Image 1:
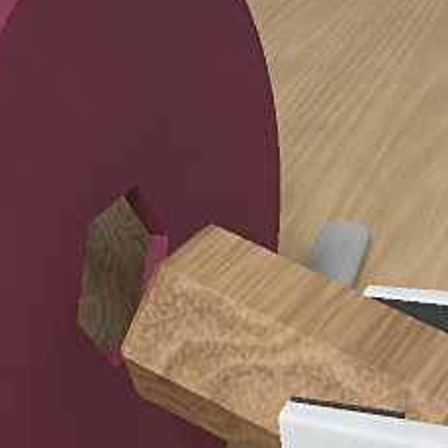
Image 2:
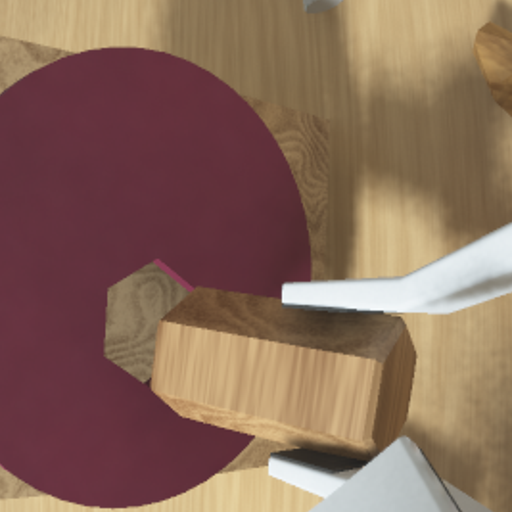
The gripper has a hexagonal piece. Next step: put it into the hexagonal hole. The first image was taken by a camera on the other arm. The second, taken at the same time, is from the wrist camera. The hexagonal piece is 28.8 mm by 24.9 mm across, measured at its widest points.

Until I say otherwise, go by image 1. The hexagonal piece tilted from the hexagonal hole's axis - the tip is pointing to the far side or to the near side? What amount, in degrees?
6° to the near side
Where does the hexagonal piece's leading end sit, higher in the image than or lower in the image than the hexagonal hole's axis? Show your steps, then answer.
Tip at (168, 306), hexagonal hole at (125, 276)
Gap along the axis ≈ 10.3 mm
Pushed straight in, it lands at (110, 299)
Its miss has a component of 24.6 px toward the bottom of the picture
Scale that way ≈ 6.33 px/mm
Offset = 24.6 / 6.33 = 3.9 mm
So: lower
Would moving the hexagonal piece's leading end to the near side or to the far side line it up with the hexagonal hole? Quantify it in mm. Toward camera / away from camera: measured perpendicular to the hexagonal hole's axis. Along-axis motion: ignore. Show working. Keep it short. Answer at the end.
Image 1: tip at (168, 306), hexagonal hole at (125, 276)
Image 2: tip at (184, 351), hexagonal hole at (153, 323)
Let g be the gap along the axis, d the offset away from image 1's camera, and s the offset downward in image 1
s ≈ 3.9 mm
In image 1 it looks 7.0 mm out along the axis: 0.87 g + 0.5 d - 0.01 s = 7.0
In image 2 it looks 5.1 mm across the axis (down is positive): -0.9 d + 0.44 s = 5.1
Solving: g = 10.3 mm, d = -3.8 mm
So: 3.8 mm to the far side
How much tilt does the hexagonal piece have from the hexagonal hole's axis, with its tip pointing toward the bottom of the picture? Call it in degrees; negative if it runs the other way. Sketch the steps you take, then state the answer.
Tip at (168, 306)
30 mm back along its center line: (340, 391)
If it were straight, that would be at (351, 328)
The difference has a component of 64.2 px toward the bottom of the picture
At about 6.87 px/mm, that's 64.2 / 6.87 = 9.3 mm
Its rear end leans asin(9.3 / 30) = 18° that way, so its tip points toward the top of the picture
So: -18
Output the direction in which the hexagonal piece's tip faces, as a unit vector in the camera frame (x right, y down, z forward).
[-0.88, -0.40, 0.25]
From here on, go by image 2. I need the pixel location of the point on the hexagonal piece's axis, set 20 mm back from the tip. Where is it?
(265, 368)
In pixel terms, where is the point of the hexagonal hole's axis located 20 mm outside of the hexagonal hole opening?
(210, 331)
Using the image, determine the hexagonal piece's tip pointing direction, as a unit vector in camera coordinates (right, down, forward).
[-0.79, -0.09, 0.61]
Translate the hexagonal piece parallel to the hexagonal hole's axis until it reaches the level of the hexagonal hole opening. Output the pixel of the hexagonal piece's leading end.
(157, 346)
